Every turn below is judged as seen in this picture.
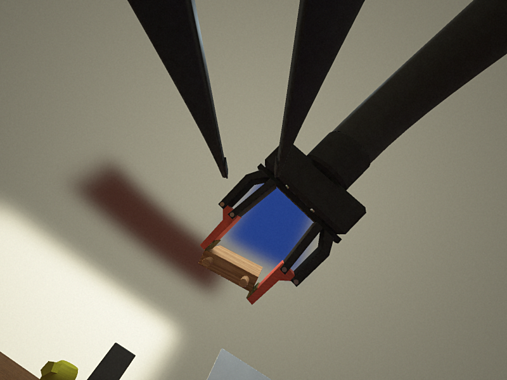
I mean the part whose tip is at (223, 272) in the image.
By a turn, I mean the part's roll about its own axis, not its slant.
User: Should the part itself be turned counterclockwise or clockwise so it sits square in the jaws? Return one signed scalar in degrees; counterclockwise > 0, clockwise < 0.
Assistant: -20
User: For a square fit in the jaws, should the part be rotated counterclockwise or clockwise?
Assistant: clockwise
